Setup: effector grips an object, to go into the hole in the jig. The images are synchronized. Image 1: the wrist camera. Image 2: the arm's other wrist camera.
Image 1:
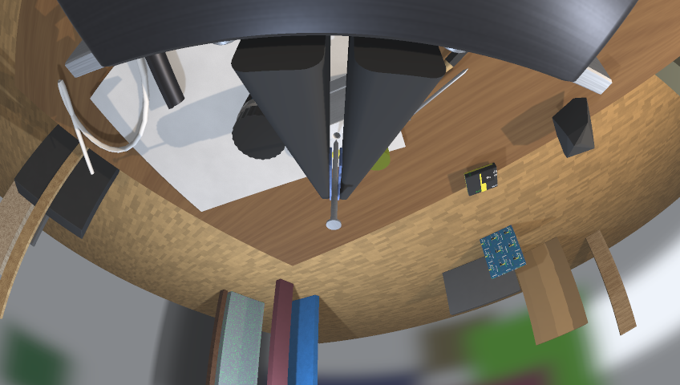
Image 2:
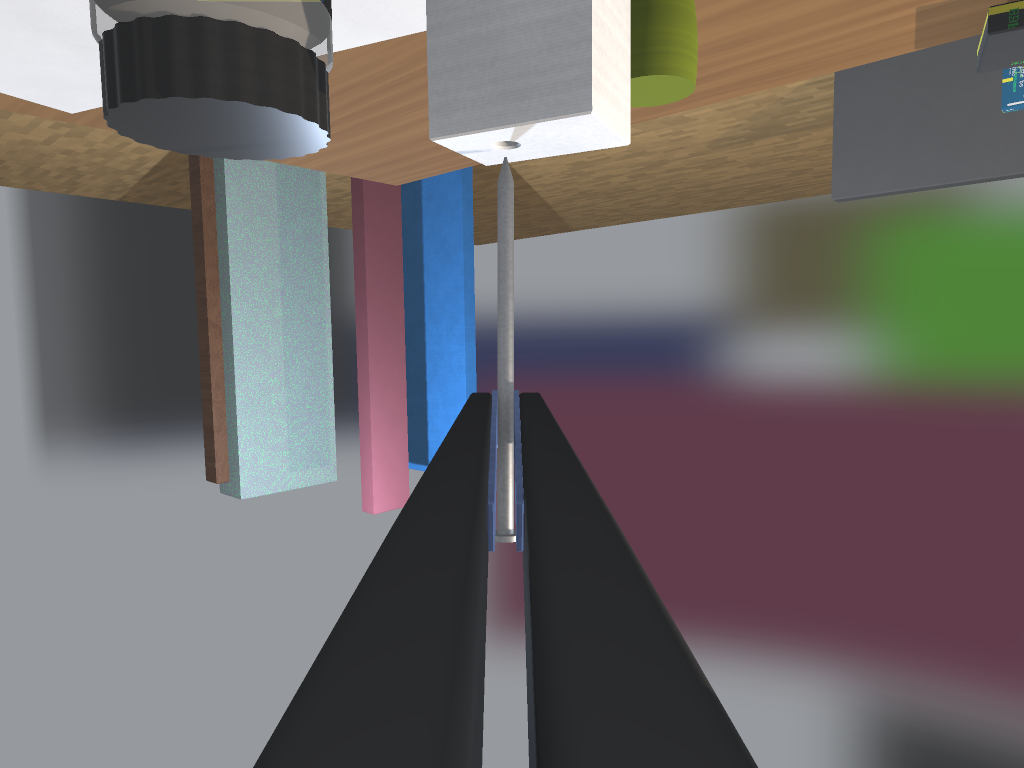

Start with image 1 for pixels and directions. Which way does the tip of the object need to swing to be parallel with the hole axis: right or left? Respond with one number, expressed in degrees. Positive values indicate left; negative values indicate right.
1
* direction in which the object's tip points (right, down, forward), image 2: [0.00, -1.00, 0.01]
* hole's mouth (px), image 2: (506, 145)
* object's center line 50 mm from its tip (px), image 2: (505, 441)
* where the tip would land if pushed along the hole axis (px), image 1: (336, 138)
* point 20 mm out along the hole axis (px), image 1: (336, 157)

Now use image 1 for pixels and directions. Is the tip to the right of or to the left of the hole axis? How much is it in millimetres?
0 mm

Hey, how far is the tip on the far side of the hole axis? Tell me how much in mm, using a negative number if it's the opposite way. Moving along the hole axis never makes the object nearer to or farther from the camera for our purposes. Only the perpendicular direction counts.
2

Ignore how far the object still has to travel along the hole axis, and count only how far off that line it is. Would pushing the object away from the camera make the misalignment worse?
Yes
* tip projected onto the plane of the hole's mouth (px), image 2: (505, 149)

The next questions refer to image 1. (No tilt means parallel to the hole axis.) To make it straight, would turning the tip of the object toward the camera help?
Yes
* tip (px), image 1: (336, 140)
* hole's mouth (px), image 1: (336, 135)
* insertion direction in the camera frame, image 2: [-0.02, -1.00, -0.09]
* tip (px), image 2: (505, 157)

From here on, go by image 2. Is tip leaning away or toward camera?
away

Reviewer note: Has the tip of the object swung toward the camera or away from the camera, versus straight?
The tip has swung 5° away from the camera.

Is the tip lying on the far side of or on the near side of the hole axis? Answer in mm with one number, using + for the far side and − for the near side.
2

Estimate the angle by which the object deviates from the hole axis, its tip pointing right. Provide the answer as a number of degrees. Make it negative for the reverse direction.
1

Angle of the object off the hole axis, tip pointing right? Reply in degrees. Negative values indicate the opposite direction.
1
